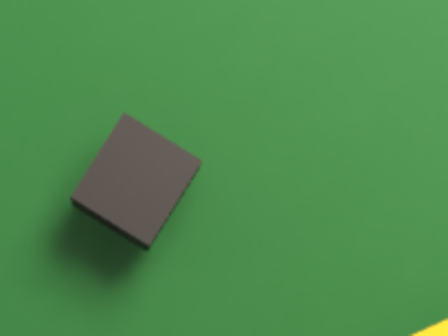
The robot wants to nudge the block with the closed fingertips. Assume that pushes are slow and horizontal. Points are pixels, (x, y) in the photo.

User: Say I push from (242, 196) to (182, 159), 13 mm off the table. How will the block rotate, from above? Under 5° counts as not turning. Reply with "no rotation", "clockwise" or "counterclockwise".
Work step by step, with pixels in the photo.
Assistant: In the photo, it goes mostly left.
The center of mass is at (135, 183).
The push's line passes above the center of mass.
Pushing left, above the center of mass, turns it counterclockwise.
Answer: counterclockwise
